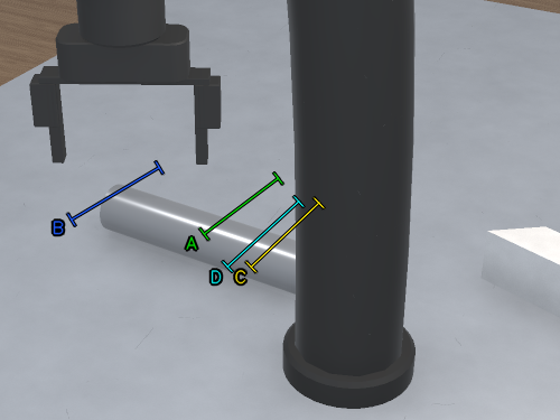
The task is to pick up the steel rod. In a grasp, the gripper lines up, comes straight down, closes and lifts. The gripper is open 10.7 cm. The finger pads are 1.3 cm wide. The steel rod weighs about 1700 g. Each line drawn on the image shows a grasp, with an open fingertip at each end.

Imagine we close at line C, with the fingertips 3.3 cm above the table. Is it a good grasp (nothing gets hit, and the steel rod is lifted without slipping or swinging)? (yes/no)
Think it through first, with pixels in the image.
Open fingertips: [251, 266] and [318, 203]
Way in: clear.
The fingers overlap it by 0.5 cm from their tips.
They only catch its edge, so the first finger pushes it aside.
Answer: no
